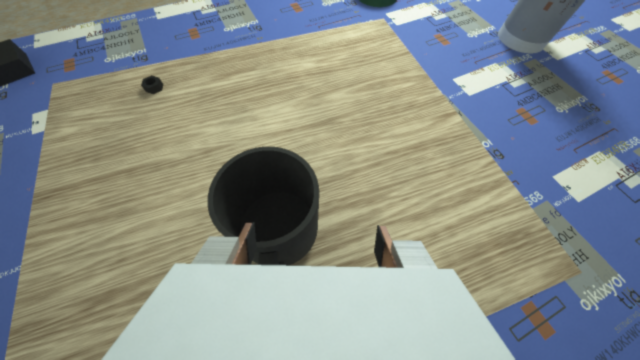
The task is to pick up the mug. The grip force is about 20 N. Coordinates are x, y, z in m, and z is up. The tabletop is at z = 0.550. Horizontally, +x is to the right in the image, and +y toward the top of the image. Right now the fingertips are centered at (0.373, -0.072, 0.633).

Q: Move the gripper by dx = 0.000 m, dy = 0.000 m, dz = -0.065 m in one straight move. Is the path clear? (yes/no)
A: no

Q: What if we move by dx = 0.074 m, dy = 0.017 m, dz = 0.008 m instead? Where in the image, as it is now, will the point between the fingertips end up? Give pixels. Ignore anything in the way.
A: (441, 206)

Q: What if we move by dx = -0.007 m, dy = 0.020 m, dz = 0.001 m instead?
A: (304, 204)

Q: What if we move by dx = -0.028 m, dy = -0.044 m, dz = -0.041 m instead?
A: (271, 320)

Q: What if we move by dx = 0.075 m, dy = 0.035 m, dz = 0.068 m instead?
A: (496, 111)
